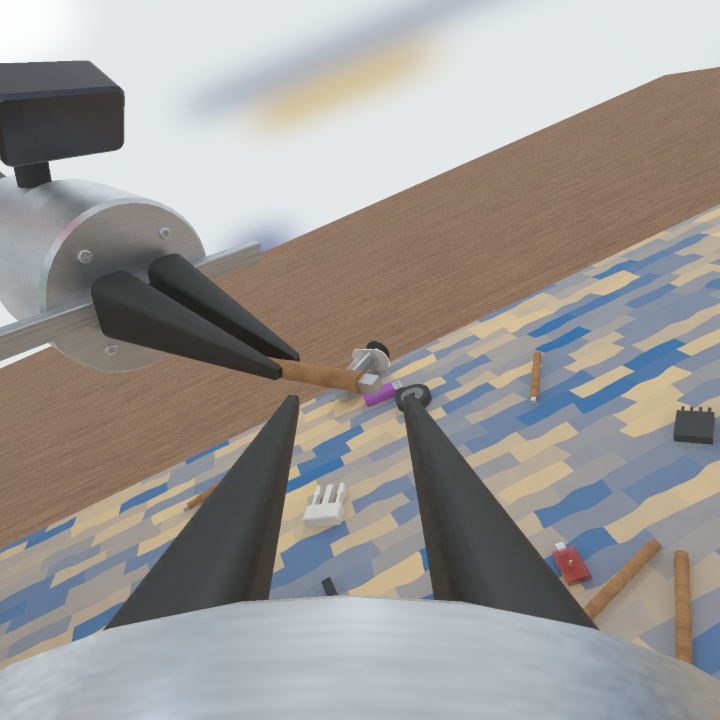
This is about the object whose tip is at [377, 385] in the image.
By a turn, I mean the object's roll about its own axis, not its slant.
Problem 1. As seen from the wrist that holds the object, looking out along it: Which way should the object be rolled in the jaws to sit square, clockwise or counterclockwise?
counterclockwise
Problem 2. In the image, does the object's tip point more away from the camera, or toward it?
toward
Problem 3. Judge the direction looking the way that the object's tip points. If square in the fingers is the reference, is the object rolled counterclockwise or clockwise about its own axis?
clockwise
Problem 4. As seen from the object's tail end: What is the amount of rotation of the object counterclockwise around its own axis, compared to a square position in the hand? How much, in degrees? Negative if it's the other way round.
-14.7
